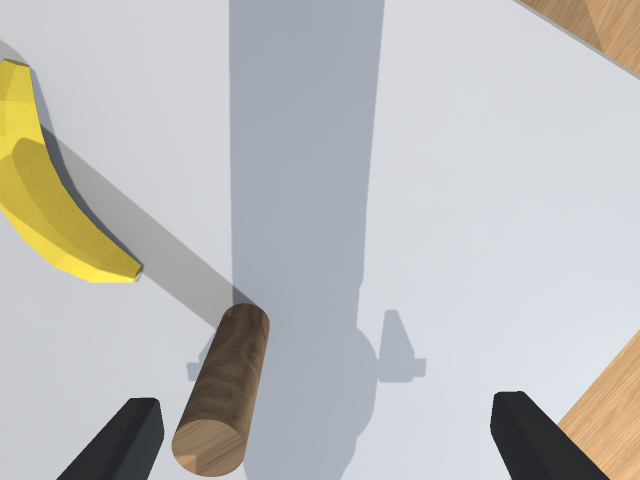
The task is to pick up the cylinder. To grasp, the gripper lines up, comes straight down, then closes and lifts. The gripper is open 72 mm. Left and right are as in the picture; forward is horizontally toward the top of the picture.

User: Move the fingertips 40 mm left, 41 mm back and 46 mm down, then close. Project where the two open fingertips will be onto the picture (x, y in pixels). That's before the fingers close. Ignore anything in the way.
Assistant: (102, 418) and (311, 414)

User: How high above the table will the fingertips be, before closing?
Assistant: 84 mm

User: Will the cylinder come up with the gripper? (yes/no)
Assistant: no
